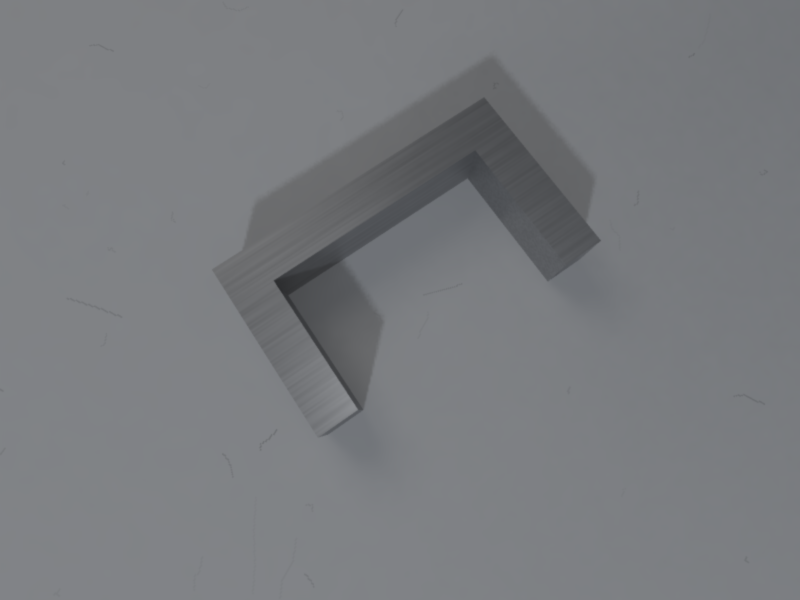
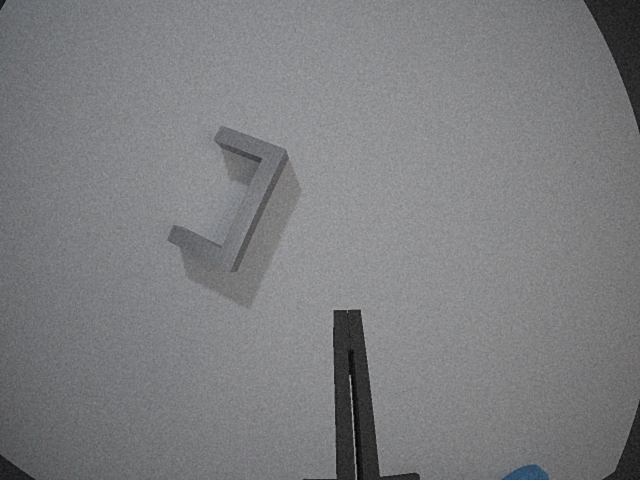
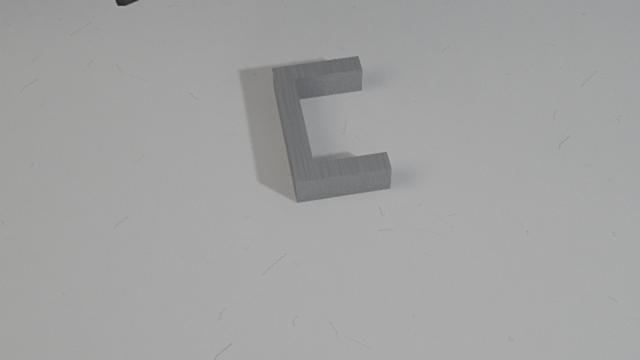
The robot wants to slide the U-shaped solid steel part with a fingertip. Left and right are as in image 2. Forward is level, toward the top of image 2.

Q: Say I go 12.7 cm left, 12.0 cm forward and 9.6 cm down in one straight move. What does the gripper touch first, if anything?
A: Nothing
